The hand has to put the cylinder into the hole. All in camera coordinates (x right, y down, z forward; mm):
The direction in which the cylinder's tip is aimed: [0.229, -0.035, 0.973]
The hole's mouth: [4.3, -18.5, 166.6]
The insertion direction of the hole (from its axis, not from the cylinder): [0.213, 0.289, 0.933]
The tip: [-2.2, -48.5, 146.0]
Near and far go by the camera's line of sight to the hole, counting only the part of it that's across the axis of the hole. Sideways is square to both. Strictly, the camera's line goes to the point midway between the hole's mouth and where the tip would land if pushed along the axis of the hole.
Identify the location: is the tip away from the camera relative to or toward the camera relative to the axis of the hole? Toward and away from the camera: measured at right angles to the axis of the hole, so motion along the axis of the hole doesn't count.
away

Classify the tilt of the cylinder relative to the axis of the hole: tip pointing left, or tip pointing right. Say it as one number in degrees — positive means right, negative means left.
8

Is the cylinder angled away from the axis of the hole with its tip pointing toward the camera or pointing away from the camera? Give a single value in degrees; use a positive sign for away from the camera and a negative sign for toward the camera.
17
